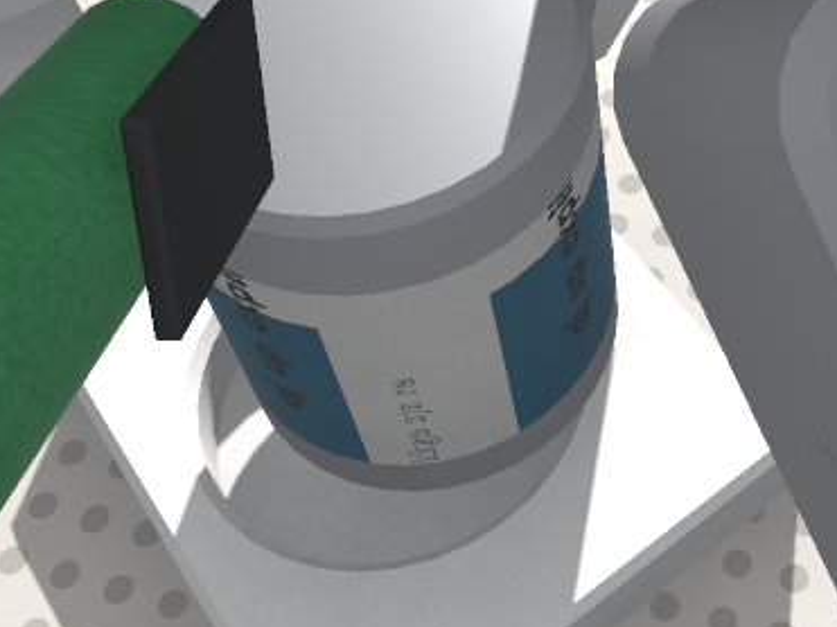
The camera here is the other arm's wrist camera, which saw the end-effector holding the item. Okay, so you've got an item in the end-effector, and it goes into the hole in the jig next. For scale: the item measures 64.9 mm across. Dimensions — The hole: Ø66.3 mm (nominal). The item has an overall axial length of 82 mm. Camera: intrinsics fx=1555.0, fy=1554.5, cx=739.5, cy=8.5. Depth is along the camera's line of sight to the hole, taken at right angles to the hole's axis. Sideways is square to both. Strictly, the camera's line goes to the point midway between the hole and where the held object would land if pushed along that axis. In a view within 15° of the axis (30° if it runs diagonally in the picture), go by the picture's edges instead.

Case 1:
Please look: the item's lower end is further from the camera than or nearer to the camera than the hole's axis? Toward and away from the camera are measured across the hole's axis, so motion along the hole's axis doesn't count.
Further
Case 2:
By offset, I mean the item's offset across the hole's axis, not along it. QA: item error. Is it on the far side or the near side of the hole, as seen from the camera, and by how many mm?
Far side, 6 mm
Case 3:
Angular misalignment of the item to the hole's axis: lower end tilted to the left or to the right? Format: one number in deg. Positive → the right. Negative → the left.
0
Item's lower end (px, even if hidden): [436, 320]
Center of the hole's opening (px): [389, 371]
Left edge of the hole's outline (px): [197, 438]
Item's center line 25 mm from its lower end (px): [415, 246]
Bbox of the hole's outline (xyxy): [195, 211, 578, 558]
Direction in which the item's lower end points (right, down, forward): [-0.01, 0.65, 0.76]
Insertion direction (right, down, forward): [-0.01, 0.65, 0.76]
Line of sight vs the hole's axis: 29°
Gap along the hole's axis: 1 mm
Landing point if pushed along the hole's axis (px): [437, 324]
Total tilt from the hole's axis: 0°
